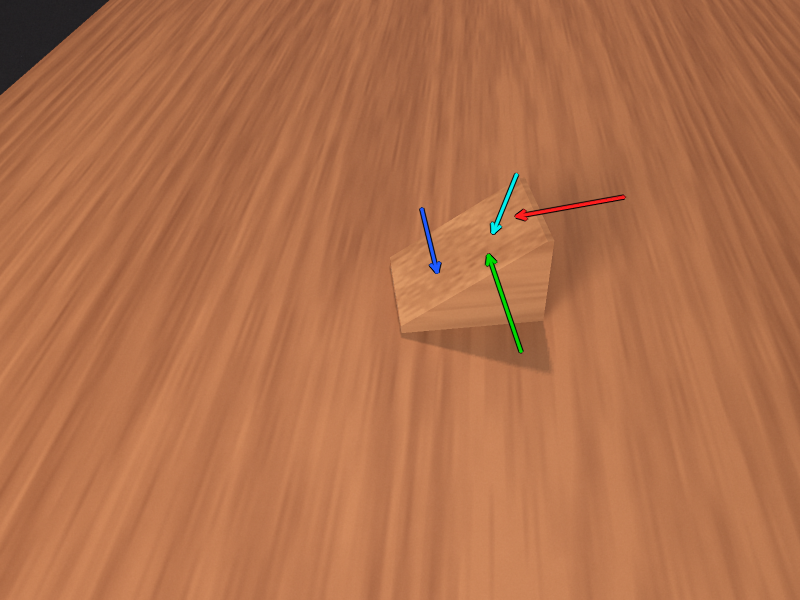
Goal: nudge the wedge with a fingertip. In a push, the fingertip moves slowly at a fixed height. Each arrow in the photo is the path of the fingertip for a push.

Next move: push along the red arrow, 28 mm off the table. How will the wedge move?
It slides along with almost no turn.
